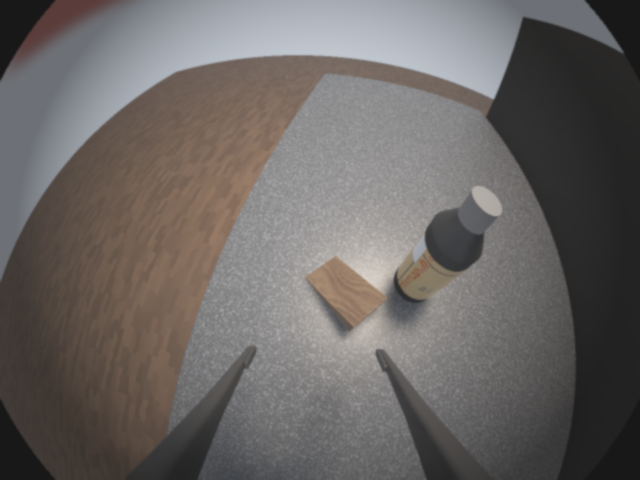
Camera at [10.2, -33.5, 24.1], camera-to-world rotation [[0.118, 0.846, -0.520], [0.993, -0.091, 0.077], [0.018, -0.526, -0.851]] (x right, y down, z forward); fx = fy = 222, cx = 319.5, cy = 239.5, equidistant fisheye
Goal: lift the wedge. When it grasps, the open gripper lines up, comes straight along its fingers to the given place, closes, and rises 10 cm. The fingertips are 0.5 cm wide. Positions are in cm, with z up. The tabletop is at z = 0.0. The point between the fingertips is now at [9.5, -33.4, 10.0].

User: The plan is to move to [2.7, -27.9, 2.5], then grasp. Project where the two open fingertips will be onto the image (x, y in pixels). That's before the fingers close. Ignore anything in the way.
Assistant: [326, 282] and [394, 282]

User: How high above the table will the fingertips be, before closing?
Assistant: 2.5 cm

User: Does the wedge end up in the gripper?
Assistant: No
